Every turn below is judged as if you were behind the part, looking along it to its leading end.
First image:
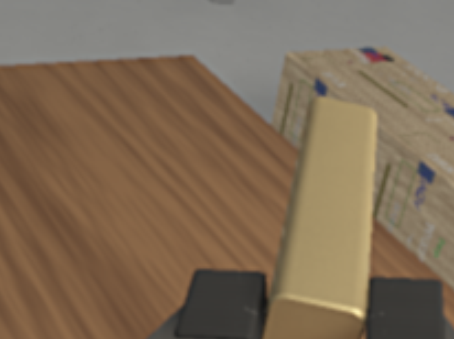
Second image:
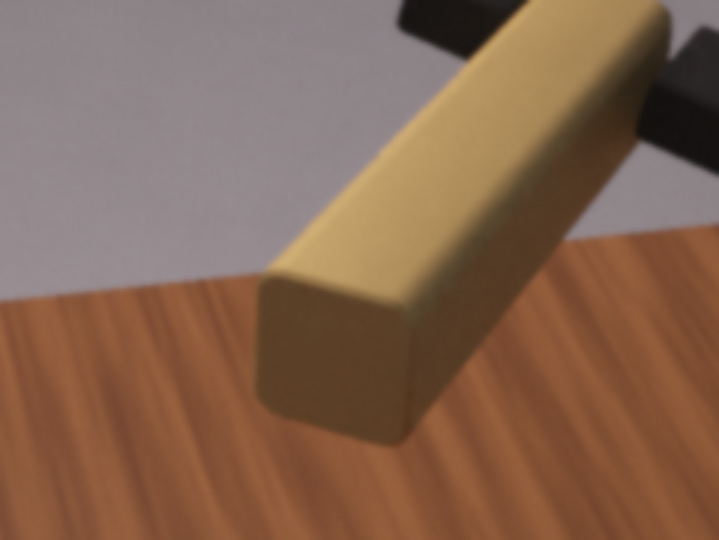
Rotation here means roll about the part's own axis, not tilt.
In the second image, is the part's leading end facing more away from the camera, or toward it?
toward
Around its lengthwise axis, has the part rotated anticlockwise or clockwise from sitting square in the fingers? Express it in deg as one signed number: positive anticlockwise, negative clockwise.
-12
